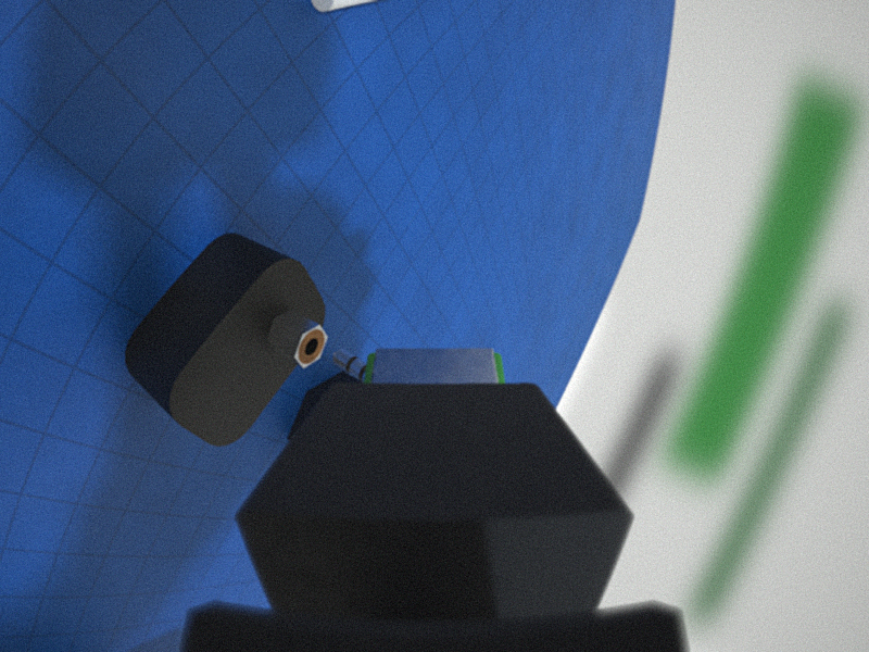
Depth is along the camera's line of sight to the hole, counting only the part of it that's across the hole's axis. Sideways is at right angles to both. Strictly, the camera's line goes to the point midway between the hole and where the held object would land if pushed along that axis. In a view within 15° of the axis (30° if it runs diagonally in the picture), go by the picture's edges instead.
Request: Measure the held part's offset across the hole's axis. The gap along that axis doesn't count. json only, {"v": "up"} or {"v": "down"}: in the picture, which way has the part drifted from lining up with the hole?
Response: {"v": "up"}
